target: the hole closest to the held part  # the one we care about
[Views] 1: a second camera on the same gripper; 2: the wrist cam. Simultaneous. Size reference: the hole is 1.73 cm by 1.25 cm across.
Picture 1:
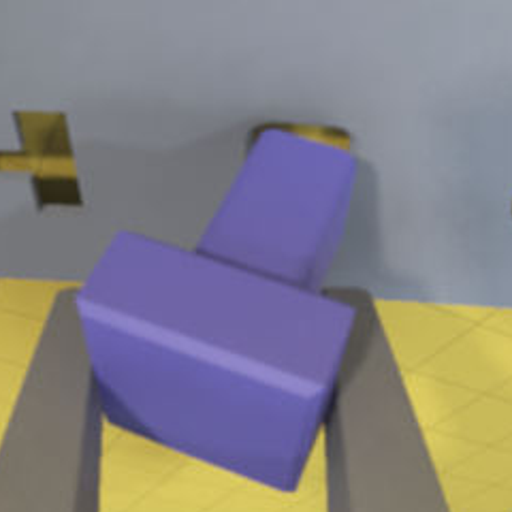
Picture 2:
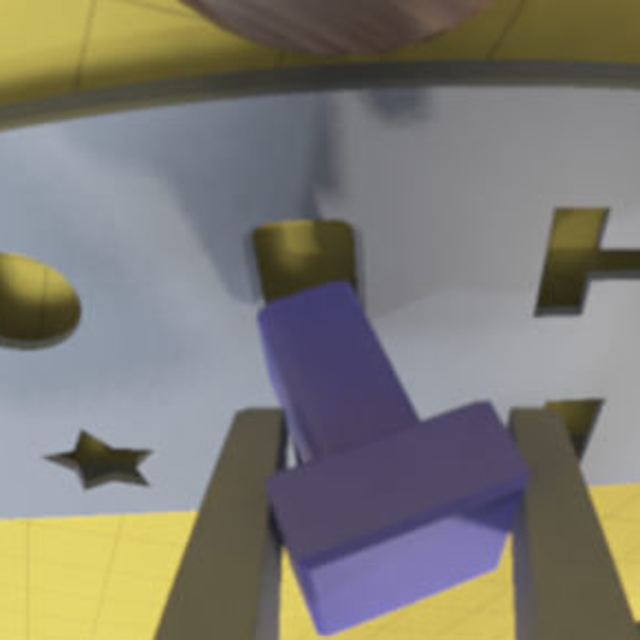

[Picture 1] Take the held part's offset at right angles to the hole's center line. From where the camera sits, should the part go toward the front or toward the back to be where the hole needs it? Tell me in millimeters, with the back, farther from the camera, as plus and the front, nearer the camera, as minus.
+4.2 mm

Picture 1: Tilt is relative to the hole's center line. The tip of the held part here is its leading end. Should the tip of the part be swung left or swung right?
It should be swung left.

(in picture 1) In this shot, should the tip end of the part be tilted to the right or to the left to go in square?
It should be tilted to the left.

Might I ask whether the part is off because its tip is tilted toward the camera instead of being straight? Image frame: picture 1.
No
